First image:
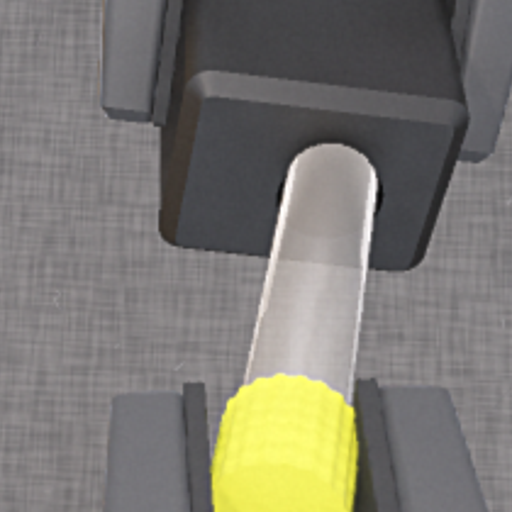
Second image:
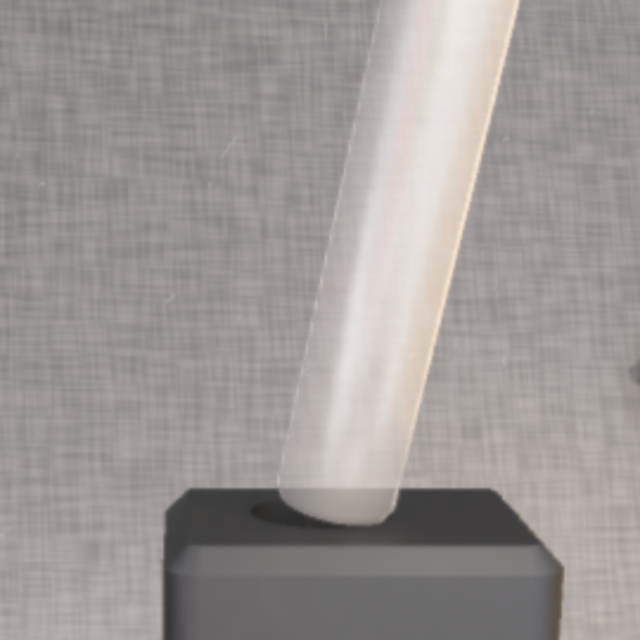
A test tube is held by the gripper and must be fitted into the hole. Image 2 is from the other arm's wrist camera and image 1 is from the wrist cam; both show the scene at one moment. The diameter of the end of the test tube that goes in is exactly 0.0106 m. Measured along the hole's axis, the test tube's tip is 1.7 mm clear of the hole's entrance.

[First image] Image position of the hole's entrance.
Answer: (329, 197)
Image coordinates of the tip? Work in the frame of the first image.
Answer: (332, 179)
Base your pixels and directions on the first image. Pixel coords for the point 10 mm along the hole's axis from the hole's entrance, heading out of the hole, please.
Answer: (335, 252)
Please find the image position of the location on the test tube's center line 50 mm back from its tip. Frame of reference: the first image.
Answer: (289, 436)
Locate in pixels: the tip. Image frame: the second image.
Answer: (333, 503)
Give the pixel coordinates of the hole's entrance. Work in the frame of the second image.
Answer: (321, 511)
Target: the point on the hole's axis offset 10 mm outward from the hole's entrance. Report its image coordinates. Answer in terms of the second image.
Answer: (323, 402)
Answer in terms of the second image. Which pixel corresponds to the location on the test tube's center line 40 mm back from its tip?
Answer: (441, 35)
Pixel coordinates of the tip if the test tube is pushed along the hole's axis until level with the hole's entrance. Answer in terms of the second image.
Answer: (332, 522)
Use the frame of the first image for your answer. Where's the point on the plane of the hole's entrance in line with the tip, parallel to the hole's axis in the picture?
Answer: (331, 170)
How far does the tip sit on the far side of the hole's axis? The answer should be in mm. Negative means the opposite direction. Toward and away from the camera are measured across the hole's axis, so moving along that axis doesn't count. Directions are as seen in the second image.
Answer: -4.0
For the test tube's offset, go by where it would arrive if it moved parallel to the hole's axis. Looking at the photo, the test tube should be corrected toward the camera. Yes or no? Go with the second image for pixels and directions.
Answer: No
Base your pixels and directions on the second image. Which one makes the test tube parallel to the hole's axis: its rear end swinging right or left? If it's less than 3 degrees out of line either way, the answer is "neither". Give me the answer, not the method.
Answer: Left
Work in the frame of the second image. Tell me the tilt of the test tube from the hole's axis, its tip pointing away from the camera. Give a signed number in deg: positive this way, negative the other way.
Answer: 6.8
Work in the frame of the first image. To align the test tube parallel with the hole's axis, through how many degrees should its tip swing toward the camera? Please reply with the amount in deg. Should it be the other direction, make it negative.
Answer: 10.3
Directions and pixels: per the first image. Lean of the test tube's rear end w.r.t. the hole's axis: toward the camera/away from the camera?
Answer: Toward
